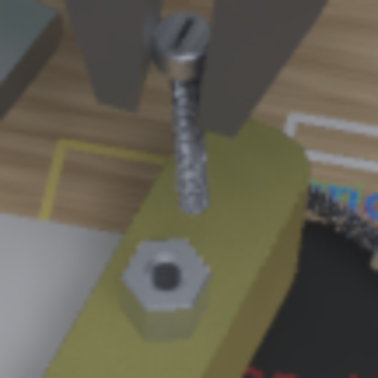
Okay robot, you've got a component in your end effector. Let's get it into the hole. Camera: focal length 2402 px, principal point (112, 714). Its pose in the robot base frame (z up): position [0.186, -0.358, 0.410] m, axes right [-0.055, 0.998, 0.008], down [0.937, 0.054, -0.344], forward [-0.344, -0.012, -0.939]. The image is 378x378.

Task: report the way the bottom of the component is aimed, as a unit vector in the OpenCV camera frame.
[0.07, 0.46, 0.89]
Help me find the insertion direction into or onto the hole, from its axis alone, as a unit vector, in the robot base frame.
[0.00, 0.00, -1.00]
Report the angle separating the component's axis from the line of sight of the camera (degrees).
39
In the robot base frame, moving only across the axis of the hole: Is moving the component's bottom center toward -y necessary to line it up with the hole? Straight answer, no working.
Yes
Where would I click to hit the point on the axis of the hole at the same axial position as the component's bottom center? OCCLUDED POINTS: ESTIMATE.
(170, 203)
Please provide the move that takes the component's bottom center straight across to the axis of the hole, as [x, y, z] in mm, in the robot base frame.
[0.2, -3.8, 0.0]
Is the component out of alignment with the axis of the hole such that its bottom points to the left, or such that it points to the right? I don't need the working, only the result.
Right
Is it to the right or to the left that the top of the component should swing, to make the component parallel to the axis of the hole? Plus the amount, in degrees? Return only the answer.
5° right
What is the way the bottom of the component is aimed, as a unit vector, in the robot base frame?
[0.12, 0.09, -0.99]
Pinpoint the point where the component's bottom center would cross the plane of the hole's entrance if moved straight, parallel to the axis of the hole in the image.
(188, 273)
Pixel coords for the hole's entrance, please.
(166, 273)
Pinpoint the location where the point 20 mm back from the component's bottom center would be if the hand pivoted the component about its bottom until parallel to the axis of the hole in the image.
(198, 134)
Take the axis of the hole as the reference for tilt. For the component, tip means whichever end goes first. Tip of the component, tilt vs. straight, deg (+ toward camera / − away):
7°
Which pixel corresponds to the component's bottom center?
(193, 203)
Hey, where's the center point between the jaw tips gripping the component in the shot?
(176, 86)
